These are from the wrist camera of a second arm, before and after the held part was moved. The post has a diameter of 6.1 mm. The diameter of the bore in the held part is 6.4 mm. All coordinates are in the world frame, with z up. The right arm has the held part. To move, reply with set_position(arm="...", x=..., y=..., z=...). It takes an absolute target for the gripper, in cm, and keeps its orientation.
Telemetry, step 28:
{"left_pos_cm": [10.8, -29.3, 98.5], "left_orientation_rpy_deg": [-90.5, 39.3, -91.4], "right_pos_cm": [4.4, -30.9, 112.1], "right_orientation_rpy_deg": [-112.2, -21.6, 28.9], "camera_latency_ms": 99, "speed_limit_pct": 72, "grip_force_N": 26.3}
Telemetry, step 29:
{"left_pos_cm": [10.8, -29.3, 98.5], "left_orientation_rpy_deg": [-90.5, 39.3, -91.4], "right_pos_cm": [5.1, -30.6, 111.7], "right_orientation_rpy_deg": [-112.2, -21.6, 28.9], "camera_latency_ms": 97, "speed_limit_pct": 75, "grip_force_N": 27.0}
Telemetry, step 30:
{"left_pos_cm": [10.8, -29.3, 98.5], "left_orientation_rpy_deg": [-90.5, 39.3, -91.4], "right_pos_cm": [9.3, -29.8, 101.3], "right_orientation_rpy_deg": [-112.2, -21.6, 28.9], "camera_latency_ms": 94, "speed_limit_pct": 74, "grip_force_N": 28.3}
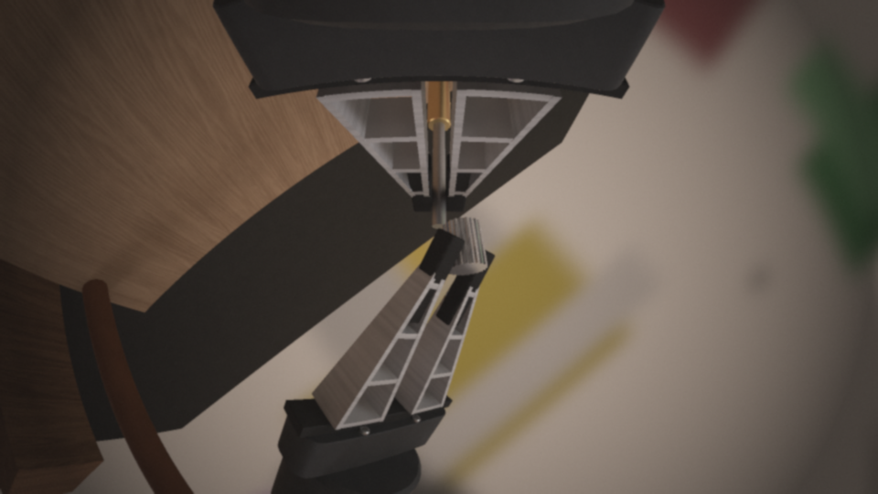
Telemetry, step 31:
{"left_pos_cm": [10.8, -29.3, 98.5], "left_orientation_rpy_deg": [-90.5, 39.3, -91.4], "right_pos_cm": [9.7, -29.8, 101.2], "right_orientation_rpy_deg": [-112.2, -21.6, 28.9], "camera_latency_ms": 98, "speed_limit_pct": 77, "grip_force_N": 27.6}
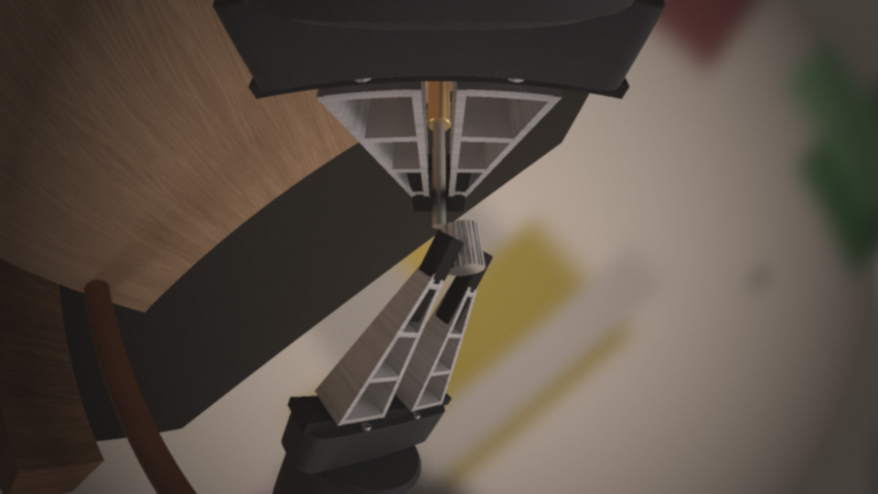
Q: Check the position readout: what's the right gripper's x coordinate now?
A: 9.7 cm
